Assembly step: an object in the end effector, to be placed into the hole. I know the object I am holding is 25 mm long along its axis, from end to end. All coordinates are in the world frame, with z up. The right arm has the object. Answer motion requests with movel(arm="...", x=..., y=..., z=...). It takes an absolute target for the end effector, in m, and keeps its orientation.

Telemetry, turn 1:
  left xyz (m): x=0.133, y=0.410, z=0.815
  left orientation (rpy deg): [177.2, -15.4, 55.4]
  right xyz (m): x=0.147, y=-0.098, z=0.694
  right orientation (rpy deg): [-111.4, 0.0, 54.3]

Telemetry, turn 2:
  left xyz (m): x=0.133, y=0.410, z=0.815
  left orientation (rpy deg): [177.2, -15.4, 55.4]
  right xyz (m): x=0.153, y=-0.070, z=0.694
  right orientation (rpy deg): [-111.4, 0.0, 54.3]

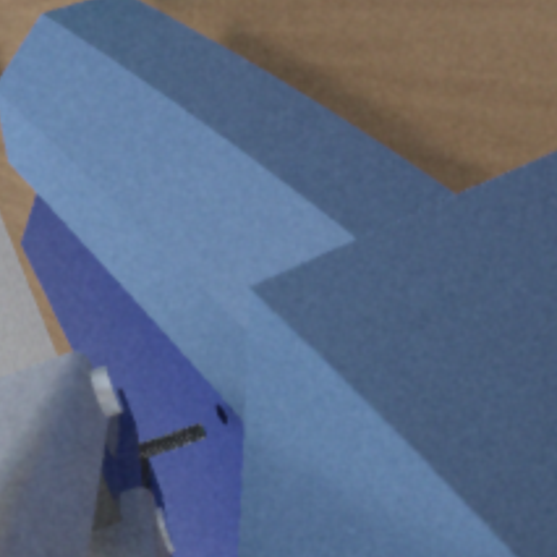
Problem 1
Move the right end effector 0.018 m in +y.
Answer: movel(arm="right", x=0.153, y=-0.052, z=0.694)
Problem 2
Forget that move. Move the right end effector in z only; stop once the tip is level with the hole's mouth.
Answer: movel(arm="right", x=0.153, y=-0.070, z=0.691)
